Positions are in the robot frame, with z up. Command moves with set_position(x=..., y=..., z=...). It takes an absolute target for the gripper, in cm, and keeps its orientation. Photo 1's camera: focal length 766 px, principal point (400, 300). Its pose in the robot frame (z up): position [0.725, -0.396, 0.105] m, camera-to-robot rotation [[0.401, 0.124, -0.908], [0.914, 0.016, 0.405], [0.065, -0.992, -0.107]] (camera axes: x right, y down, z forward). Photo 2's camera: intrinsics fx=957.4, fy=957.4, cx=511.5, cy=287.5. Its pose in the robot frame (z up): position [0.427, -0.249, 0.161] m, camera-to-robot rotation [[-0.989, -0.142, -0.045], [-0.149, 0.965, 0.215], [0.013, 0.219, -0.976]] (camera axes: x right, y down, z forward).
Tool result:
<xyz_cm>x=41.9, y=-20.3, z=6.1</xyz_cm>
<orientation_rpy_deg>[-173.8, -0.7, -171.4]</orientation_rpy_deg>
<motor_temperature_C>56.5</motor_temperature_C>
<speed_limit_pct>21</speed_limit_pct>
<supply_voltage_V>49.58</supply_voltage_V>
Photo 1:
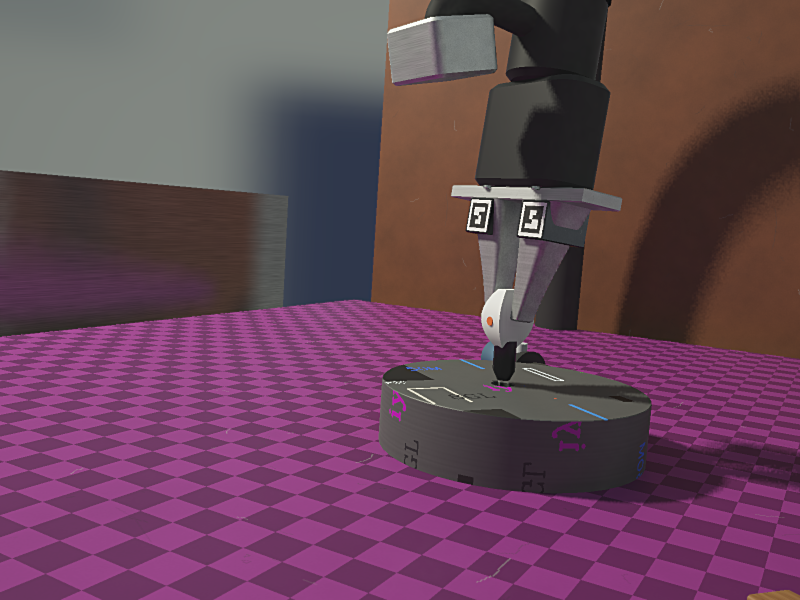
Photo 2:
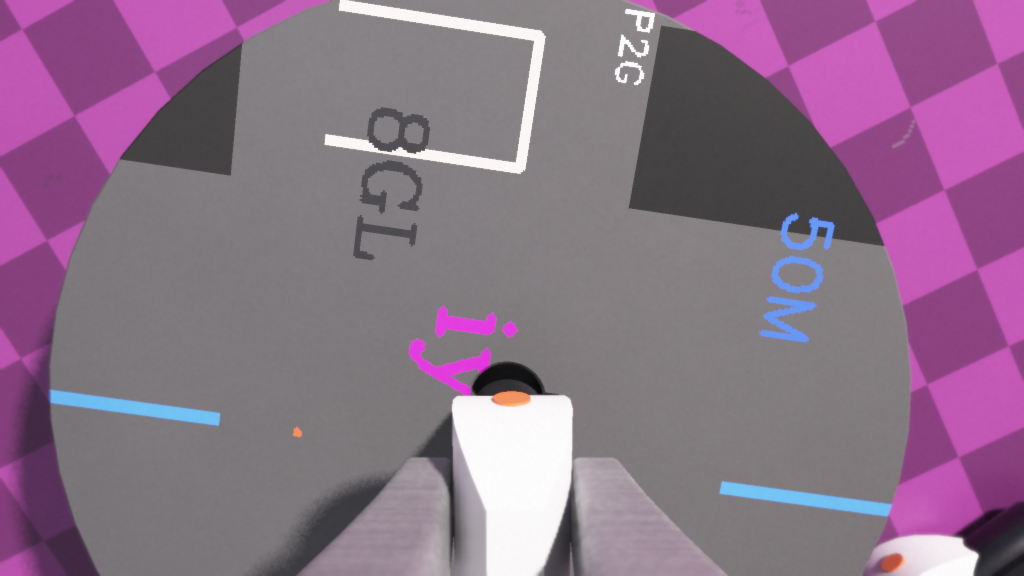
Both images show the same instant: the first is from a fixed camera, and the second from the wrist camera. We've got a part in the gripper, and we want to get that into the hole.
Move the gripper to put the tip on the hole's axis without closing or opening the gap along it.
set_position(x=41.9, y=-20.3, z=6.1)
